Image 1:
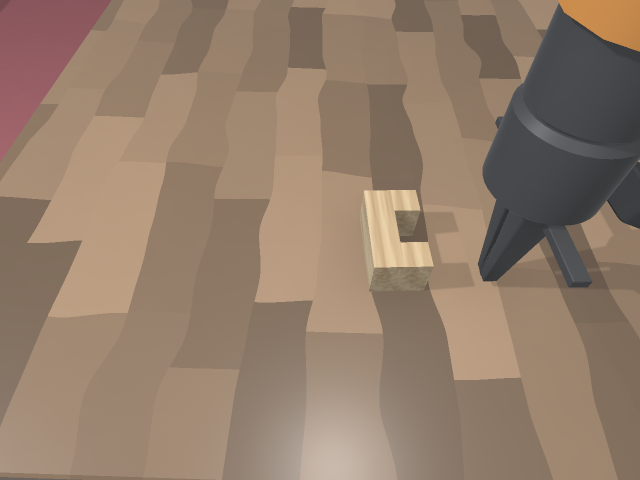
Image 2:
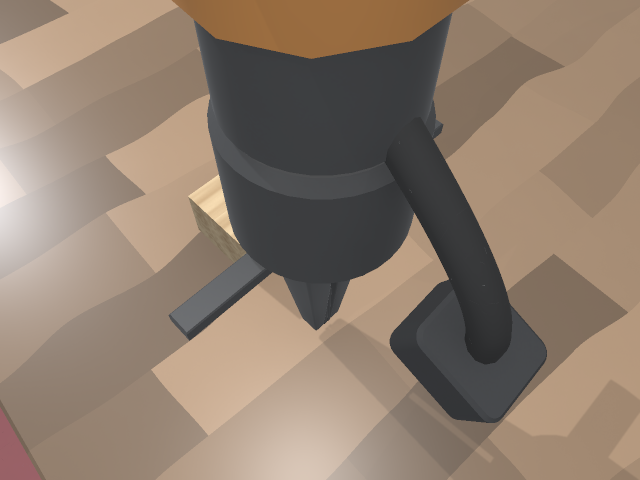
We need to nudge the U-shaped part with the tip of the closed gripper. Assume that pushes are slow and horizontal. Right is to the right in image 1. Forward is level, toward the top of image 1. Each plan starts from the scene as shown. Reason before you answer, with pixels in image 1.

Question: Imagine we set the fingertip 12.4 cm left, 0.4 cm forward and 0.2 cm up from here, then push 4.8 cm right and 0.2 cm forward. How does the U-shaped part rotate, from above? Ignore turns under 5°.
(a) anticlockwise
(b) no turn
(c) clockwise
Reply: Center of mass: [389, 239]
Path: [321, 264] to [385, 263]
Looking along the push, its line passes 1.8 cm right of the center of mass.
Pushing on the right turns it counterclockwise.
Answer: a

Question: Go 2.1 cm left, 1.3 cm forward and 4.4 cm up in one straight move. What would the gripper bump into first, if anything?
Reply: Path of the gripper's tip: [486, 273] to [472, 222]
Height above the table: 0.8 cm to 5.2 cm
Nothing is in the way.
Answer: Nothing

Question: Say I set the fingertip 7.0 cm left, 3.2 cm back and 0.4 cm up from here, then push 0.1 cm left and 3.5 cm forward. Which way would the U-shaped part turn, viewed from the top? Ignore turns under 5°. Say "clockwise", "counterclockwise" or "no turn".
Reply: Center of mass: [389, 239]
Path: [399, 306] to [392, 265]
The line of the push goes through the center of mass.
That leaves almost no lever to turn it.
Answer: no turn

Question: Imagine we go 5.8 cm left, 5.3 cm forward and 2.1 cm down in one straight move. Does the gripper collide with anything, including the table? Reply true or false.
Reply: Path of the gripper's tip: [486, 273] to [397, 233]
Height above the table: 0.8 cm to -1.3 cm
After 3.1 cm, a finger hits the table at [455, 258].
Answer: true

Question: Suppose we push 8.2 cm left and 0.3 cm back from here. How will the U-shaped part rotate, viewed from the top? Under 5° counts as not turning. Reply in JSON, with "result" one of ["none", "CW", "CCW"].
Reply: Center of mass: [389, 239]
Path: [486, 273] to [378, 275]
Looking along the push, its line passes 2.7 cm left of the center of mass.
Pushing on the left turns it clockwise.
Answer: {"result": "CW"}

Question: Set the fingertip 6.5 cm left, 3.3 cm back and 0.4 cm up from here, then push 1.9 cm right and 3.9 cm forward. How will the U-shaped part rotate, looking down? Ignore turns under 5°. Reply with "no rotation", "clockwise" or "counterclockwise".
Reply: Center of mass: [389, 239]
Path: [406, 307] to [424, 262]
Looking along the push, its line passes 3.1 cm right of the center of mass.
Pushing on the right turns it counterclockwise.
Answer: counterclockwise
